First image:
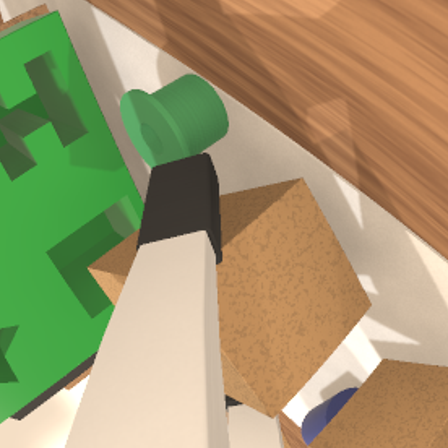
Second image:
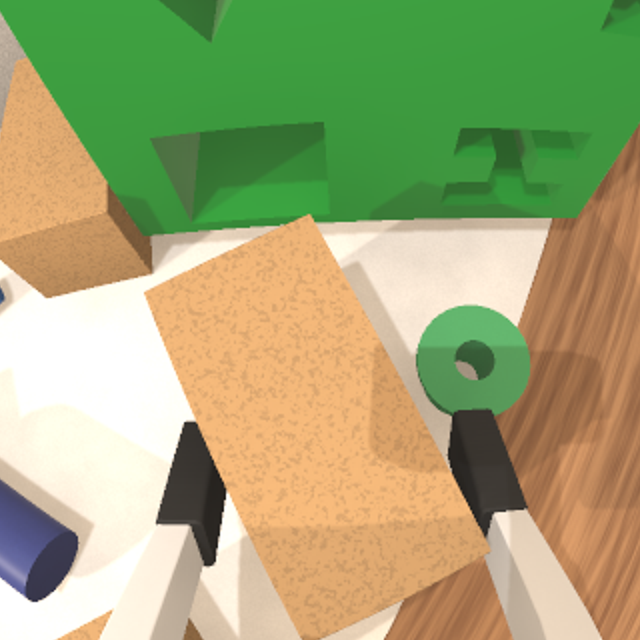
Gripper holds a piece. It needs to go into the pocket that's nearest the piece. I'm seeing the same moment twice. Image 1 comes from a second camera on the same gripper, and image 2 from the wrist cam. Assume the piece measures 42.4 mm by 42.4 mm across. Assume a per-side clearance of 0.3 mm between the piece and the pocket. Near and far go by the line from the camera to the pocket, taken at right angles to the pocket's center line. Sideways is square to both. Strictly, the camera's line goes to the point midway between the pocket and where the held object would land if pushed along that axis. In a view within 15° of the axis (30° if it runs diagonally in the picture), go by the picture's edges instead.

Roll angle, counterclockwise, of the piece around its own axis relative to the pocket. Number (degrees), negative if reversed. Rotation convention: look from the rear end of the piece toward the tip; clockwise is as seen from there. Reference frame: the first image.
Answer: 0
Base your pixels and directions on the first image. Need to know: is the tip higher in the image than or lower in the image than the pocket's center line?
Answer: higher
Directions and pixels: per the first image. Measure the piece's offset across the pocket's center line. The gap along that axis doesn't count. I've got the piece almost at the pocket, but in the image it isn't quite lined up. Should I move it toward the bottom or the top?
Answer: bottom
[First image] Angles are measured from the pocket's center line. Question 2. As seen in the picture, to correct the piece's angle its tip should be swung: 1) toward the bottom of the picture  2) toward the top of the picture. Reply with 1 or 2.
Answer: 2
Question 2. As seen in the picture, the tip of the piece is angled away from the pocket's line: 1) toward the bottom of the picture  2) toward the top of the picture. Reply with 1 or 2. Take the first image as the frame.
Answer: 1
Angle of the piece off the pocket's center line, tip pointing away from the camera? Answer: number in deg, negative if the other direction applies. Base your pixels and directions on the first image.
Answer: 23
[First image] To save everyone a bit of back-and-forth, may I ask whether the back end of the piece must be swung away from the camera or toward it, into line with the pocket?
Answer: Away
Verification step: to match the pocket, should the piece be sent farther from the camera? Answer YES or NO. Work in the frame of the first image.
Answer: NO
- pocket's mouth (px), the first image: (108, 259)
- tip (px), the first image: (158, 278)
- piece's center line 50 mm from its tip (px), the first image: (219, 288)
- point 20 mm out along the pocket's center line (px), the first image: (130, 277)
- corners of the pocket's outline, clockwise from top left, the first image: (45, 252), (127, 194), (162, 264), (91, 319)
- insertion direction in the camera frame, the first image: [-0.61, -0.24, 0.75]
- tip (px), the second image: (241, 285)
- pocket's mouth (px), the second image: (248, 178)
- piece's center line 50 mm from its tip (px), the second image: (325, 458)
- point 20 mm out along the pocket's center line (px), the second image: (246, 242)
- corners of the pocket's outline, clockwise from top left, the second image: (149, 138), (324, 121), (329, 214), (191, 223)
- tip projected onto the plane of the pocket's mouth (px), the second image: (244, 195)
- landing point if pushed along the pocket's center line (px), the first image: (125, 252)
